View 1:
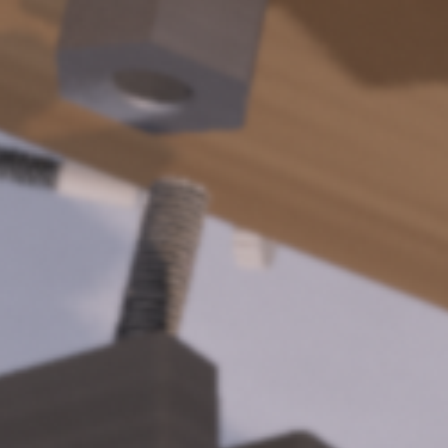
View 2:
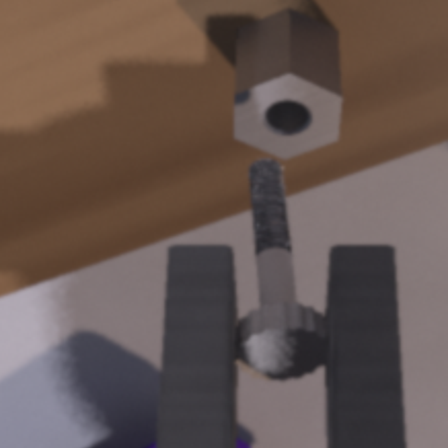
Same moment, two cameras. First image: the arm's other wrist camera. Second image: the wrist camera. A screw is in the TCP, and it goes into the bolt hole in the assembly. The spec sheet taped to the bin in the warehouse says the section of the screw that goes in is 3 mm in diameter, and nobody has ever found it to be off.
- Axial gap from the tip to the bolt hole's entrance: 5 mm
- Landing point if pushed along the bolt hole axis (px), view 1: x=197, y=105
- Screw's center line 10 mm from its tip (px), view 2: x=274, y=264
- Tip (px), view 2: x=265, y=168
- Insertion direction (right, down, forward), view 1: [0.20, -0.87, 0.46]
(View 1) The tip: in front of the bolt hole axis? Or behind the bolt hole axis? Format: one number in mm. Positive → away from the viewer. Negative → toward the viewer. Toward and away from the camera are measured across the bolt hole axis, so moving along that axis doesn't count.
1
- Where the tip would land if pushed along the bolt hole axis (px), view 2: x=265, y=130
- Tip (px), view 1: x=180, y=191
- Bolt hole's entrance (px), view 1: x=150, y=90
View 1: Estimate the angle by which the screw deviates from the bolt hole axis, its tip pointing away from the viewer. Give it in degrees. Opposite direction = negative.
5
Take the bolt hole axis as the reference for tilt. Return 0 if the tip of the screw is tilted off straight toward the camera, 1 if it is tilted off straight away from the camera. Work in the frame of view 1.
1
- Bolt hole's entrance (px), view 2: x=287, y=117
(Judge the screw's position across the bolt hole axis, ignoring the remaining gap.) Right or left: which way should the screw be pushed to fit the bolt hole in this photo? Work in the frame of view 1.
It should be pushed to the left.
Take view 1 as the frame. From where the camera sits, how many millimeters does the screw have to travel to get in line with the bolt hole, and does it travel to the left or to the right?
2 mm, to the left
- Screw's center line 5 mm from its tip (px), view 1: x=157, y=286
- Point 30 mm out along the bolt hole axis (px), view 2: x=289, y=430
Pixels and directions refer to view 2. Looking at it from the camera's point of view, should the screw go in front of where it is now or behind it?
front
